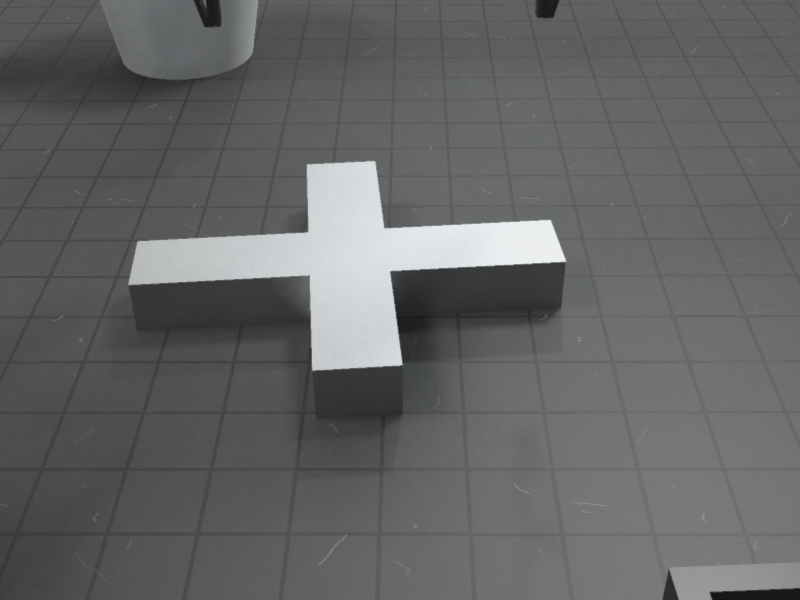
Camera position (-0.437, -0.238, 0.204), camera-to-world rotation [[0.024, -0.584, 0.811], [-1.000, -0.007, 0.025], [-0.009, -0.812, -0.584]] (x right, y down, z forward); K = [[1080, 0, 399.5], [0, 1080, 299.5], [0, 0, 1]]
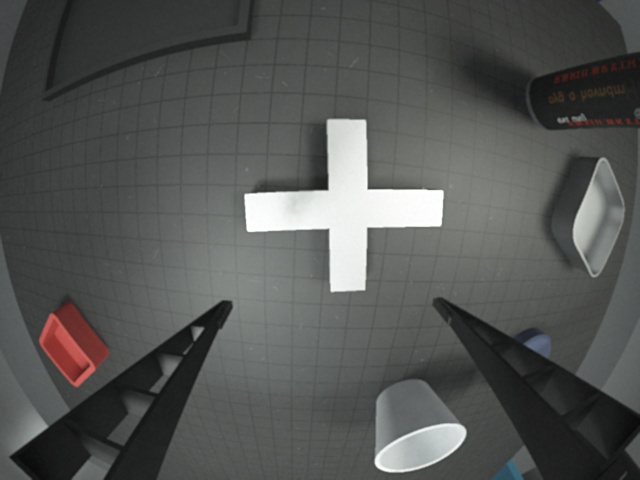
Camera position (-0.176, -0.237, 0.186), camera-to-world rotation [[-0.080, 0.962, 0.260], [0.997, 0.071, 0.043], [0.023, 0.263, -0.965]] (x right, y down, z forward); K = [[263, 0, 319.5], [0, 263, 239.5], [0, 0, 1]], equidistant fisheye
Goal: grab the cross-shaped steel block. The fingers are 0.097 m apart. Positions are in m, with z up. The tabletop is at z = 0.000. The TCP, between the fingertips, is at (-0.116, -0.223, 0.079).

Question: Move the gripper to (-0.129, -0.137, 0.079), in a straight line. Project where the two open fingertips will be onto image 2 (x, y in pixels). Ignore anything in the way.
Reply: (414, 291) and (546, 279)

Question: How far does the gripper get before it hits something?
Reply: All the way
